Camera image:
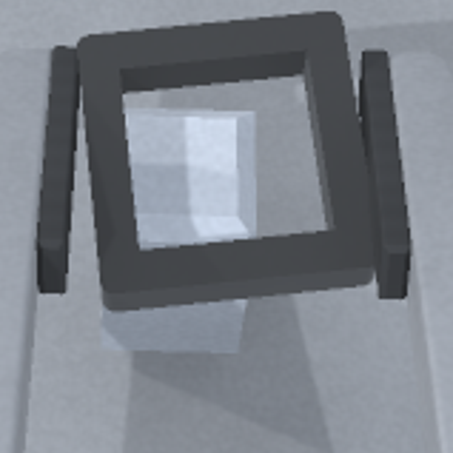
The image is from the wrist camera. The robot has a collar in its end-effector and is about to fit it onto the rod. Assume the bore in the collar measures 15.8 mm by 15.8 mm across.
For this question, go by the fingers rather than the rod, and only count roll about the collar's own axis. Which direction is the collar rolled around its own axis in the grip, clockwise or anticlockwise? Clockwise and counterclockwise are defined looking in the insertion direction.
anticlockwise
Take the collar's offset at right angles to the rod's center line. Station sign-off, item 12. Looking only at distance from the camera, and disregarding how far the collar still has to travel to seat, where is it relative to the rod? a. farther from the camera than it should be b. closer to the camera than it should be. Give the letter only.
b
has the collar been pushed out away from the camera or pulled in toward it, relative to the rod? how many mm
pulled in toward the camera, 3 mm
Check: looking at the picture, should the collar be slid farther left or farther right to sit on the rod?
Farther left
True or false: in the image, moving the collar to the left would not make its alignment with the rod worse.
True
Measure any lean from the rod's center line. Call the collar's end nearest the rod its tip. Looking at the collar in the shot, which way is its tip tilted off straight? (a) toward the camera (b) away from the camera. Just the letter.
b
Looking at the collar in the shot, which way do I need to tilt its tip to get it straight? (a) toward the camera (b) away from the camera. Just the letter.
a
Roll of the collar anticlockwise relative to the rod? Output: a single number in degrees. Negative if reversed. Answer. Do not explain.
7
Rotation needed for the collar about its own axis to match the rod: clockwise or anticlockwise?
clockwise
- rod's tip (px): (182, 165)
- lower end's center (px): (223, 170)
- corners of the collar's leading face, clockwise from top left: (77, 61), (336, 35), (376, 285), (103, 314)
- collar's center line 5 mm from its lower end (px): (225, 149)
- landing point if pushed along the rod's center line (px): (219, 202)
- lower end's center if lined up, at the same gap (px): (185, 132)
